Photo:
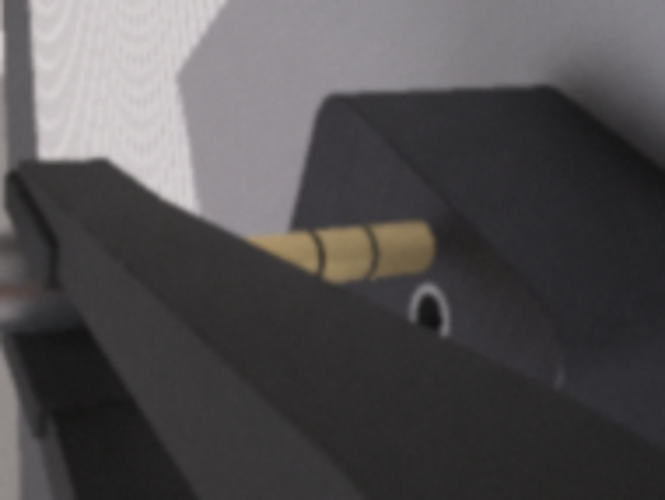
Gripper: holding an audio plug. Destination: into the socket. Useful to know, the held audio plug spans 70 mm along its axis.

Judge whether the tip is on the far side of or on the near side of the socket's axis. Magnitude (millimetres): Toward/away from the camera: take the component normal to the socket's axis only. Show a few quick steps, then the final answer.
Tip at (424, 245), socket at (429, 318)
Gap along the axis ≈ 2.7 mm
Pushed straight in, it lands at (441, 243)
Its miss has a component of 18.7 px to the near side
Scale that way ≈ 4.29 px/mm
Offset = 18.7 / 4.29 = 4.4 mm
Final answer: 4.4 mm to the near side
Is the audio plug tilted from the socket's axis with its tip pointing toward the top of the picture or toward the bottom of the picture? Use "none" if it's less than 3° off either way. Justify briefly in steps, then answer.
Tip at (424, 245)
50 mm back along its center line: (40, 277)
If it were straight, that would be at (40, 277)
The difference has a component of 0.0 px toward the bottom of the picture
At about 8.97 px/mm, that's 0.0 / 8.97 = 0.0 mm
Its rear end leans asin(0.0 / 50) = 0° that way
Final answer: none
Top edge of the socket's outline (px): (427, 292)
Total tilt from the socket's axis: 0°
